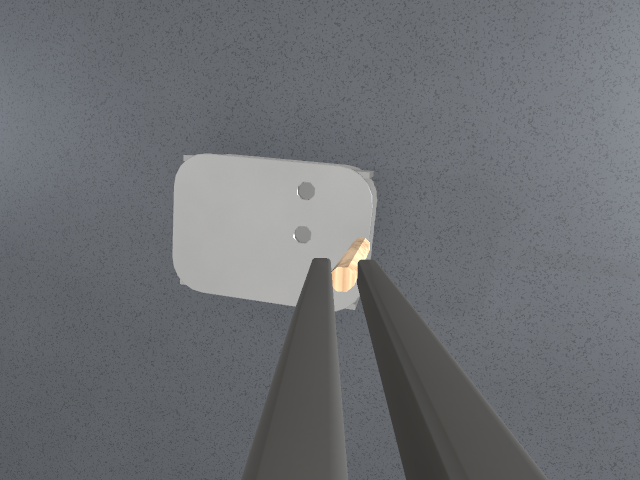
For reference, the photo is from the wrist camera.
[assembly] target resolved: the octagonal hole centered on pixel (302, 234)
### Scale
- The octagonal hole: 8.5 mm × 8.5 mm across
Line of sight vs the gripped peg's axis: 10°

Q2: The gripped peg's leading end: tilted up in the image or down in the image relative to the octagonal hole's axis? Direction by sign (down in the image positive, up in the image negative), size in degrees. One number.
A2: 2

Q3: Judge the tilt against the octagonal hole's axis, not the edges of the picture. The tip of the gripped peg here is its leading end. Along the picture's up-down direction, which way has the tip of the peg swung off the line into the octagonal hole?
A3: Downward

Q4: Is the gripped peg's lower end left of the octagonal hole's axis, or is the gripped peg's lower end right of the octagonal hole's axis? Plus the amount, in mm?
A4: Right, 30.9 mm

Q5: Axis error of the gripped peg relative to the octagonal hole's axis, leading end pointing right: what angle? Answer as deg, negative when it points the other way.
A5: -1
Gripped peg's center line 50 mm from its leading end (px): (349, 266)
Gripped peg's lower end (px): (361, 246)
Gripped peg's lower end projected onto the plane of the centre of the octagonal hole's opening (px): (363, 242)
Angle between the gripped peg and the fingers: 10°

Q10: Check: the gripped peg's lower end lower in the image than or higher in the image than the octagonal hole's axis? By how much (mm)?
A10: Lower, 3.0 mm

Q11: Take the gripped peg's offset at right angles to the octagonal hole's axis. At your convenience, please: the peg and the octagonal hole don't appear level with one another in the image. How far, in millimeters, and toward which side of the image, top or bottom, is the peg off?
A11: Toward the bottom, 3.0 mm
